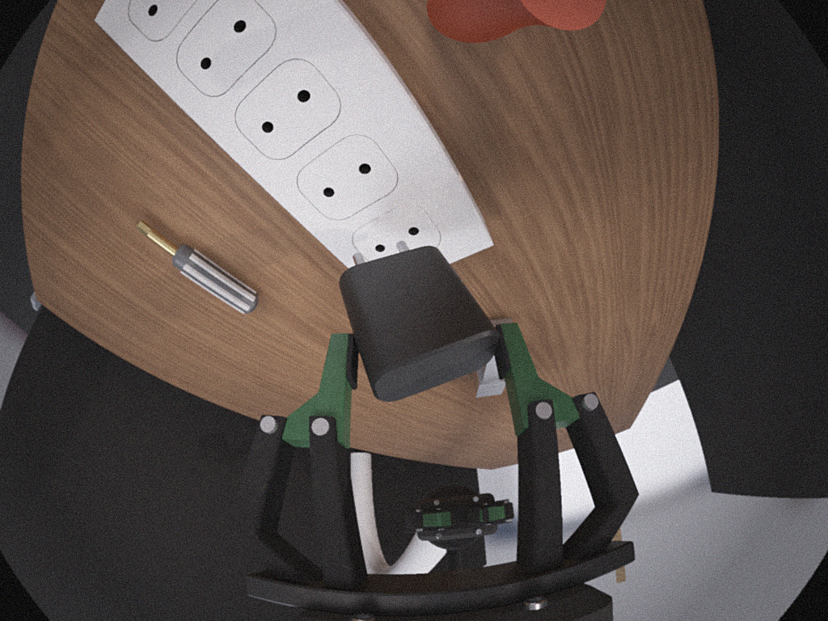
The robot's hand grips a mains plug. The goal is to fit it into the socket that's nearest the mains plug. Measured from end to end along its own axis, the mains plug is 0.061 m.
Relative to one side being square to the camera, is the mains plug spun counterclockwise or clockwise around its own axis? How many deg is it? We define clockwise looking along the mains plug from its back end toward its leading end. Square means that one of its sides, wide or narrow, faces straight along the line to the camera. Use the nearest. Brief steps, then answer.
Across its leading end, its midline runs from (352, 257) to (405, 242)
Square to the camera, that would run from (354, 262) to (403, 237)
So it's rolled about 14° clockwise
Final answer: 14° clockwise
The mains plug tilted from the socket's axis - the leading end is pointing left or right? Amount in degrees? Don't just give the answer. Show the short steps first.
Leading end at (379, 249)
50 mm back along its center line: (424, 341)
If it were straight, that would be at (375, 355)
The difference has a component of 49.1 px right
At about 3.22 px/mm, that's 49.1 / 3.22 = 15.2 mm
Its back end leans asin(15.2 / 50) = 18° that way, so its leading end points left
Final answer: 18° left
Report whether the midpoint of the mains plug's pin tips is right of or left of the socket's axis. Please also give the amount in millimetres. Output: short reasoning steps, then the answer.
Leading end at (379, 249), socket at (396, 239)
Gap along the axis ≈ 16.2 mm
Pushed straight in, it lands at (380, 227)
Its miss has a component of 16.5 px left
Scale that way ≈ 2.14 px/mm
Offset = 16.5 / 2.14 = 7.7 mm
Final answer: 7.7 mm left
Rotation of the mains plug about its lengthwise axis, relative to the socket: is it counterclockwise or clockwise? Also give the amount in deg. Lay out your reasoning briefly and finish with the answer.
Across its leading end, its midline runs from (352, 257) to (405, 242)
Matched to the socket, that would run from (358, 266) to (401, 233)
So it's rolled about 29° clockwise
Final answer: 29° clockwise
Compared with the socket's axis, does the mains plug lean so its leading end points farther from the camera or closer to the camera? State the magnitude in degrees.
5° farther
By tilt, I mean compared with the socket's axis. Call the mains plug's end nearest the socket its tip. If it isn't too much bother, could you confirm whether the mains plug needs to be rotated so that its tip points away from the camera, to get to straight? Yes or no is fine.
No
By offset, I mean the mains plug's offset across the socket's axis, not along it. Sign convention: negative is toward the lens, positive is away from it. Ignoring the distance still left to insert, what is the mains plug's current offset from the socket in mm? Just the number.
-7.5
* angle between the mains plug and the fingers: 18°
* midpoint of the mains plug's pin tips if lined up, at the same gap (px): (396, 262)
